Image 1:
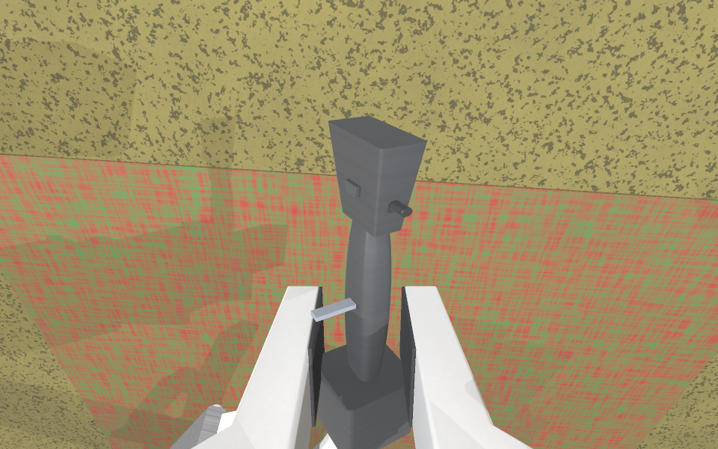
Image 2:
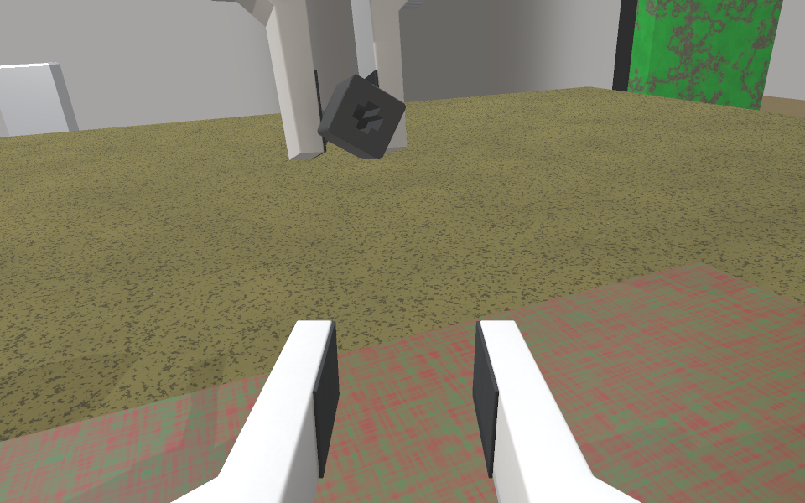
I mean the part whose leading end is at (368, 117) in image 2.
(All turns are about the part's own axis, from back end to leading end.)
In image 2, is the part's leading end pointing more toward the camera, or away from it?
toward
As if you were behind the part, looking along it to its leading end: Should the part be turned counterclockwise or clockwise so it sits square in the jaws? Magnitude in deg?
31° clockwise
